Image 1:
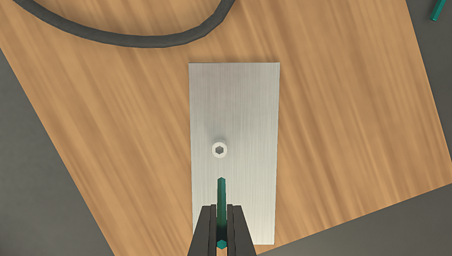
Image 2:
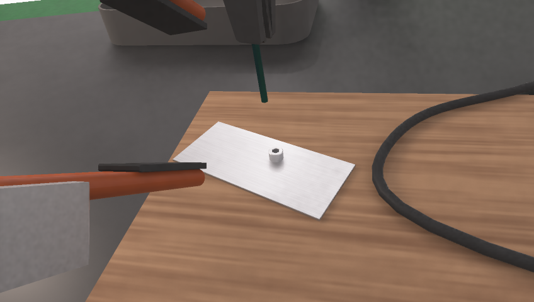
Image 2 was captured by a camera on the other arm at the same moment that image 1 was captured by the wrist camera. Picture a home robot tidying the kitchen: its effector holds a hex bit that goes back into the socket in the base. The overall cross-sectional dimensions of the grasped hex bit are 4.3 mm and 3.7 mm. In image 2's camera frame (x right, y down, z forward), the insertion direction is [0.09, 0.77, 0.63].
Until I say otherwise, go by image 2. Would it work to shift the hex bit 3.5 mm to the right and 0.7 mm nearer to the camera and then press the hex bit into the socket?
No. Tilt the hex bit's rear end 3 degrees to the right, pivoting on its tip. Then make that move, and guide it straight in.
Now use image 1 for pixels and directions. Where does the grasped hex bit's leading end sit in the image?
(221, 180)
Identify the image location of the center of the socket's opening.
(219, 150)
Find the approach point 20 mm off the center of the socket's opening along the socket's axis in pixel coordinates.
(218, 162)
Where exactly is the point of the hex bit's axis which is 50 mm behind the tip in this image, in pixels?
(221, 243)
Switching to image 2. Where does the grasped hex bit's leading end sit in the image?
(264, 101)
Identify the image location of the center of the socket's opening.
(275, 150)
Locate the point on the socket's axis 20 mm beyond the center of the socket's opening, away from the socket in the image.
(273, 125)
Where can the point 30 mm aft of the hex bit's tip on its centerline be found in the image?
(257, 53)
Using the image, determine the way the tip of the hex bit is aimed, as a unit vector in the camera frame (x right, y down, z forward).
[0.14, 0.78, 0.61]
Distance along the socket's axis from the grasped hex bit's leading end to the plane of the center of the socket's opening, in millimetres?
37.7 mm
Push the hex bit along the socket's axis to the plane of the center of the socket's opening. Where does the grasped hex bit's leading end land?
(270, 150)
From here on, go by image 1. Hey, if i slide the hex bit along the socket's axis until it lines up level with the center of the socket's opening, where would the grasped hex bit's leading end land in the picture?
(222, 155)
